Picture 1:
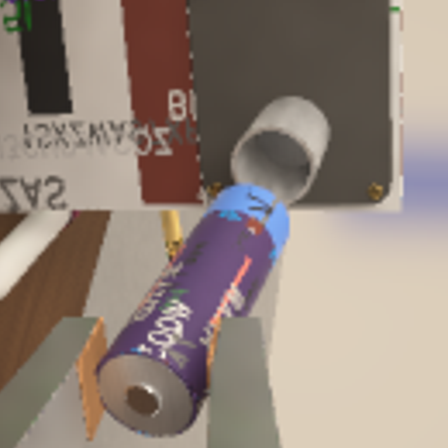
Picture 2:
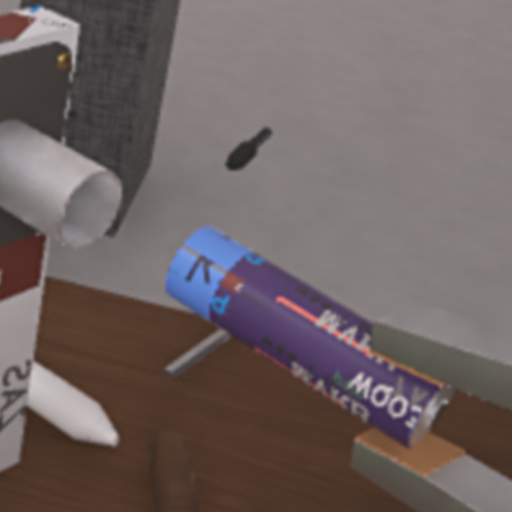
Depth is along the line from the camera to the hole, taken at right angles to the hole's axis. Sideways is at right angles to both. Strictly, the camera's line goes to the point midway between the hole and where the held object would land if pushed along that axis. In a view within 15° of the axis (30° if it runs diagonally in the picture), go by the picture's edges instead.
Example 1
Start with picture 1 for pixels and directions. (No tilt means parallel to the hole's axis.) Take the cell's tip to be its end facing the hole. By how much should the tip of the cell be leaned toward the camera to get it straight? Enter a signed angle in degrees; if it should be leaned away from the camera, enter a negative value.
-8°
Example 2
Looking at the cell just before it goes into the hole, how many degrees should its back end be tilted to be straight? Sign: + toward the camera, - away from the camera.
+8°
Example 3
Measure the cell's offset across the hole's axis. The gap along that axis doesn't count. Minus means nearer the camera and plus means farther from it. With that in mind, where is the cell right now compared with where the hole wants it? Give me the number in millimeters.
+3 mm
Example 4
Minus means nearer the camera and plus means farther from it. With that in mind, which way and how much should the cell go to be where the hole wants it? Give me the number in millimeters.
-3 mm
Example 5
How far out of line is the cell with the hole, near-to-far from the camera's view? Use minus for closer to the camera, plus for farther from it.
+3 mm
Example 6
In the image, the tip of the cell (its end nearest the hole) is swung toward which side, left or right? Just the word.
right
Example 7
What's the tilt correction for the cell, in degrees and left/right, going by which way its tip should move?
2° left
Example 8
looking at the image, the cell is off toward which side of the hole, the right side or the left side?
the right side
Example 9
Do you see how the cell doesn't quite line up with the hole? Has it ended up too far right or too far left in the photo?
It's ended up too far right.
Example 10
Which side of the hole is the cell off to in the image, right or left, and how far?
Right, 2 mm
